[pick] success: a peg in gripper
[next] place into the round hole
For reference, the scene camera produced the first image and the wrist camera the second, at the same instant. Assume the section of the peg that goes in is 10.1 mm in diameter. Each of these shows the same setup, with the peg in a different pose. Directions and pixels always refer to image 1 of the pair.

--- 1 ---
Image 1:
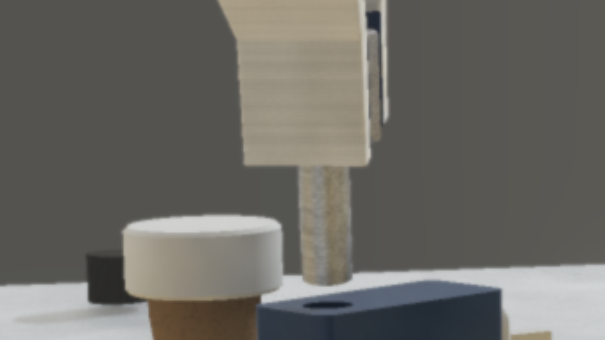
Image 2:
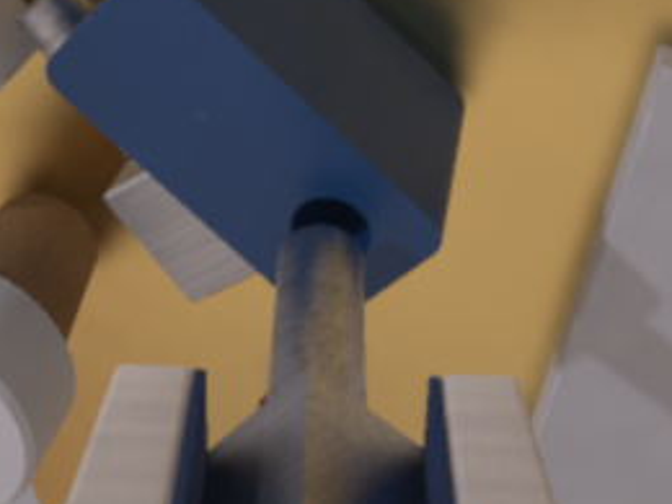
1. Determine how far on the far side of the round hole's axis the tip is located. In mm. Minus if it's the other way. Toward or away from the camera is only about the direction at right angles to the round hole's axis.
0
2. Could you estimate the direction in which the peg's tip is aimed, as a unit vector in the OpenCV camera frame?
[0.03, 0.94, 0.35]

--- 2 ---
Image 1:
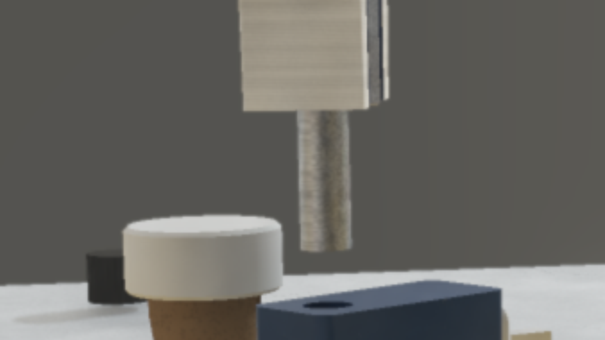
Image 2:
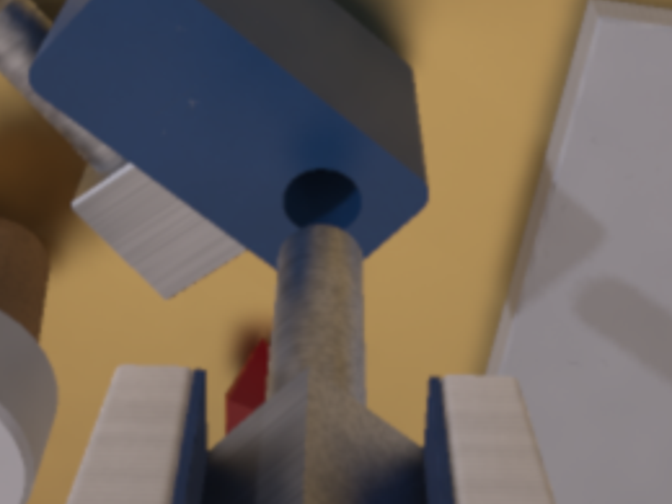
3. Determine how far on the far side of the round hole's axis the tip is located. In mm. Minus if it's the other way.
0
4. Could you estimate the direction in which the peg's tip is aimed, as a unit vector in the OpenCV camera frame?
[0.02, 0.99, 0.16]

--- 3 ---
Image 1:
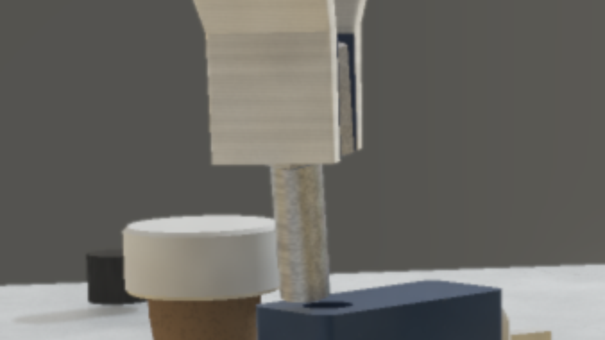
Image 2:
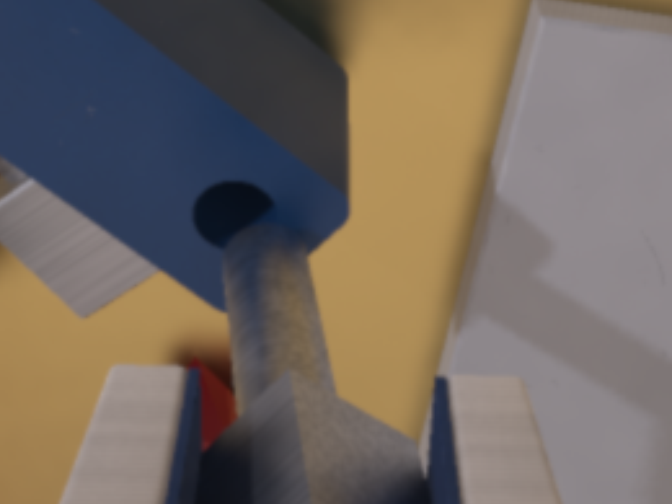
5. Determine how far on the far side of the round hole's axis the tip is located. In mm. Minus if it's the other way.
-3
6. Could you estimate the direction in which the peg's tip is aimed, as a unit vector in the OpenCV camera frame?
[0.06, 0.95, 0.32]

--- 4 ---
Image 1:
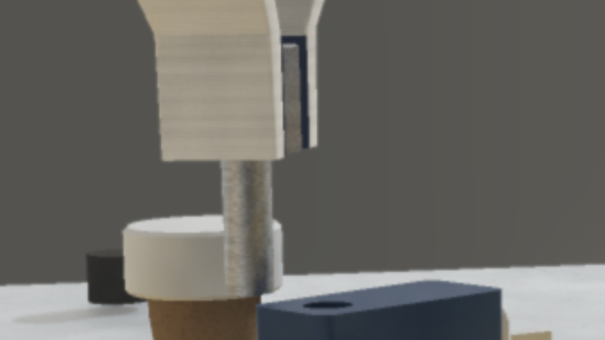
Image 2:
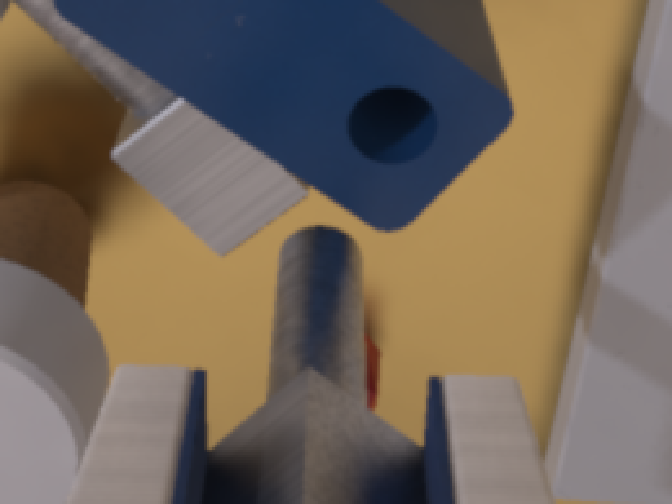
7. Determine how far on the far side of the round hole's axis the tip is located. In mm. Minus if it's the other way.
12
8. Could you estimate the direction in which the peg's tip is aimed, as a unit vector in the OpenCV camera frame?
[0.02, 0.99, 0.16]
